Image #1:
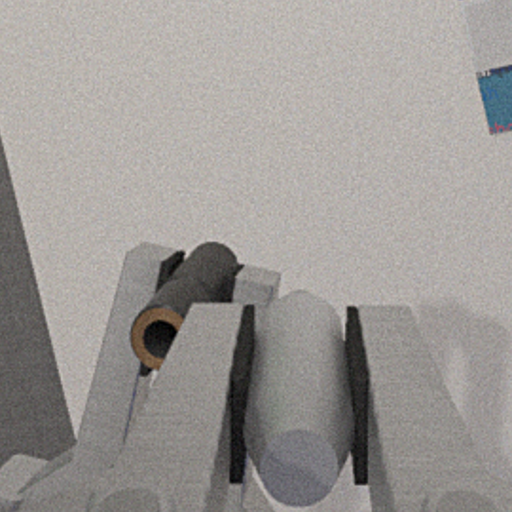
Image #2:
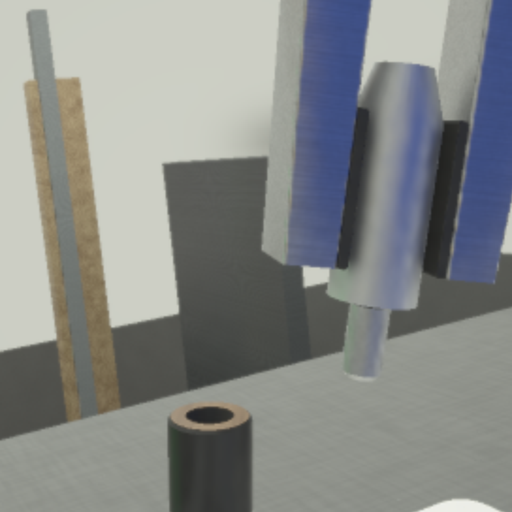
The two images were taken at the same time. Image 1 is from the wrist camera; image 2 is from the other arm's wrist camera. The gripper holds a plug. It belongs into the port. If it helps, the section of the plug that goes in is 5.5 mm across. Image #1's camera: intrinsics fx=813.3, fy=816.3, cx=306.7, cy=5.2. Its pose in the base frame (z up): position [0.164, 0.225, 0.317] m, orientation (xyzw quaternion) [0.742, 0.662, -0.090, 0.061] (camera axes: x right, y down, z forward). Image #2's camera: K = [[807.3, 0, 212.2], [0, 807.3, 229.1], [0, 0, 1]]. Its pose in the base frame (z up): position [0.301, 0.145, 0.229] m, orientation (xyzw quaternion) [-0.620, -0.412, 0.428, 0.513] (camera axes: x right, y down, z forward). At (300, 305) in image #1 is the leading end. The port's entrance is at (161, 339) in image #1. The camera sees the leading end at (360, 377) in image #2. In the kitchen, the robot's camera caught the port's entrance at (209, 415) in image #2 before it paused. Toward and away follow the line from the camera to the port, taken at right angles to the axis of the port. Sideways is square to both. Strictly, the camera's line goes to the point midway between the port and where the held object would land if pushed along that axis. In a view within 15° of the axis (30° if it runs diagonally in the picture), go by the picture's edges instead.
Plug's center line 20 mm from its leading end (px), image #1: (299, 365)
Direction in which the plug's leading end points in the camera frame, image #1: [0.00, -0.02, 1.00]
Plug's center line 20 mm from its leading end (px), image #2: (380, 233)
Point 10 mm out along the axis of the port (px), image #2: (208, 337)
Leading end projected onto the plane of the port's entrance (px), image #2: (360, 385)
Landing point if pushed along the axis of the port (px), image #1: (301, 302)

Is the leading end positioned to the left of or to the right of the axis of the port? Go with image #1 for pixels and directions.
Right

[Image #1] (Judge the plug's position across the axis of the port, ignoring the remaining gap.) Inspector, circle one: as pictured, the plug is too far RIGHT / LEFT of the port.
Right

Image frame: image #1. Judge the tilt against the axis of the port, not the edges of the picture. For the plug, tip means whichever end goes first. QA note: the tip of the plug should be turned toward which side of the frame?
Right

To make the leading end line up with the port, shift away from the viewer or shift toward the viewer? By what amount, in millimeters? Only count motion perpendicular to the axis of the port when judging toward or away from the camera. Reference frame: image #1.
Away, 16.7 mm

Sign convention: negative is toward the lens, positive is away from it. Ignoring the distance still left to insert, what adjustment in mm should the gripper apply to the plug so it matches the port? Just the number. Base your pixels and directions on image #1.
16.7

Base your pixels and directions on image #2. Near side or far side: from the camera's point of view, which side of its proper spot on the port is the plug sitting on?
Far side

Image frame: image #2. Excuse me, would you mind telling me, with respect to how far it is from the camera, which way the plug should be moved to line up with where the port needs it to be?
Nearer the camera
